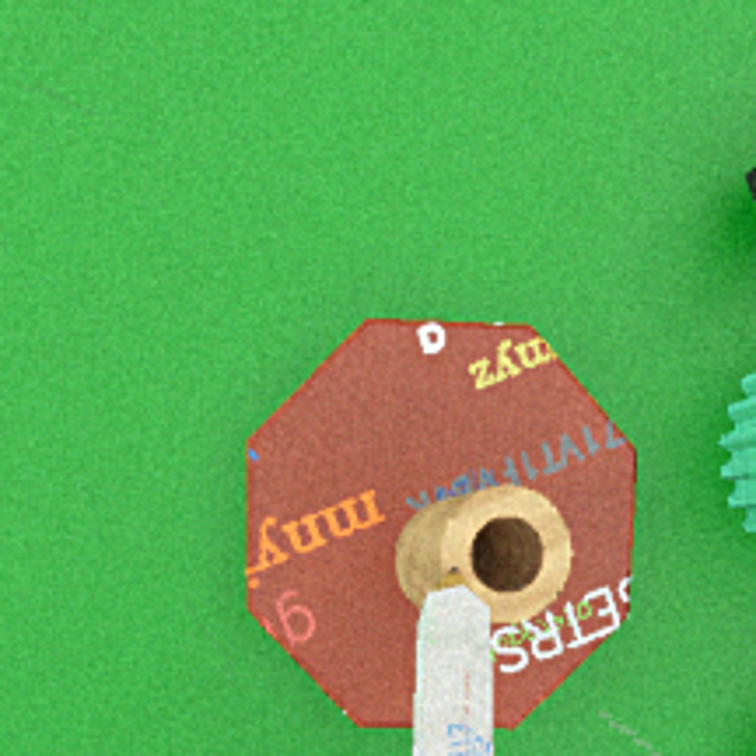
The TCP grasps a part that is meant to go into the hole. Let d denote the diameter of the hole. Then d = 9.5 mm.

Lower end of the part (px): (454, 570)
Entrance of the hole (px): (507, 554)
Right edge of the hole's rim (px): (544, 554)
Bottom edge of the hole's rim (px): (506, 593)

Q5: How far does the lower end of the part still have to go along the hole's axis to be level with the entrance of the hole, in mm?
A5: Can't tell exactly when looking along the axis: about 0 to 24 mm. A side view would settle it.
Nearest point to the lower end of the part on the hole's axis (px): (511, 554)
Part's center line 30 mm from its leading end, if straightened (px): (503, 567)
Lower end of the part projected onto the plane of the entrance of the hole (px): (449, 570)

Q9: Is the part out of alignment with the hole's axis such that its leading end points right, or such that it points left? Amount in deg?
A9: Right, 9°

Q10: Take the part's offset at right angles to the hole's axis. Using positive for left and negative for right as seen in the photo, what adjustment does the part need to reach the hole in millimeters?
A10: -7.2 mm

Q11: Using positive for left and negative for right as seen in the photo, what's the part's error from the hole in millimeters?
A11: +7.2 mm

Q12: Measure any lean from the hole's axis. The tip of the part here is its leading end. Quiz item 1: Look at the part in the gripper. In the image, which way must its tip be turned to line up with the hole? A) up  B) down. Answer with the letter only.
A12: B

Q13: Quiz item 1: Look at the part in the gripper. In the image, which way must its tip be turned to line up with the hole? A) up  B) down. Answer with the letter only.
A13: B

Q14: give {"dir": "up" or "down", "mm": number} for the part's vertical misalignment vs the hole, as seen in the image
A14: {"dir": "down", "mm": 1.9}

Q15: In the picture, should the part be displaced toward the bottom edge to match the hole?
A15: No
